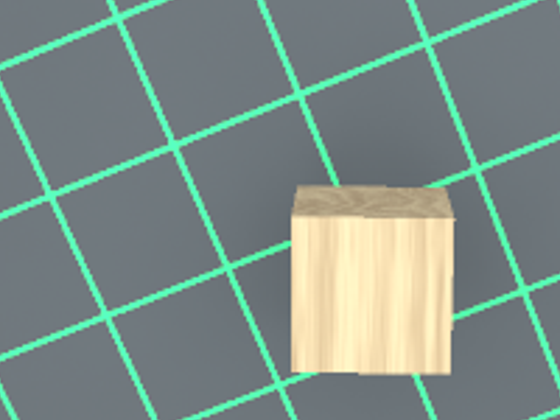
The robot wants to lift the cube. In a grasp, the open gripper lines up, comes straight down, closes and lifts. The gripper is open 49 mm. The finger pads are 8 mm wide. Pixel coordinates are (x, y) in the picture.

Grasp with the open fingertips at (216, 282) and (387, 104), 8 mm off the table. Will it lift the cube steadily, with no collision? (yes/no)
no
